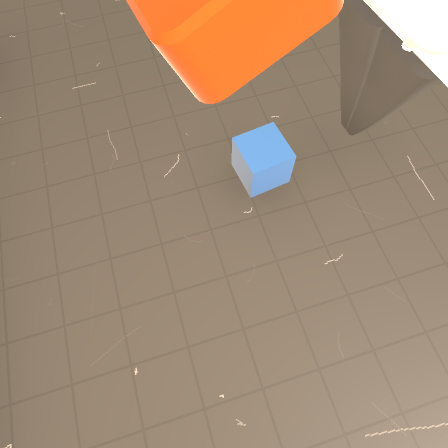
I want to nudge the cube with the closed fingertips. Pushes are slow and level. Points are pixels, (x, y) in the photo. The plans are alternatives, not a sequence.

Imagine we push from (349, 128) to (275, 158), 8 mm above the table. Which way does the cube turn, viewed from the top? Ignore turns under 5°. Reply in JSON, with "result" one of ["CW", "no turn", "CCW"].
{"result": "no turn"}

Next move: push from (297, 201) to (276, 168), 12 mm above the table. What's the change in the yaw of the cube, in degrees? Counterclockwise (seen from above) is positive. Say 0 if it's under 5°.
21

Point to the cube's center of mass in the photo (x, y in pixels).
(261, 160)

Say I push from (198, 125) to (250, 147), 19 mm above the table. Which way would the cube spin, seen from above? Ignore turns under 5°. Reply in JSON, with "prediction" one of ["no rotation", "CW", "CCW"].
{"prediction": "CCW"}

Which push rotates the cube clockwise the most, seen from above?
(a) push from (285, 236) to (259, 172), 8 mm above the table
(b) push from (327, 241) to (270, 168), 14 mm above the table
(a)
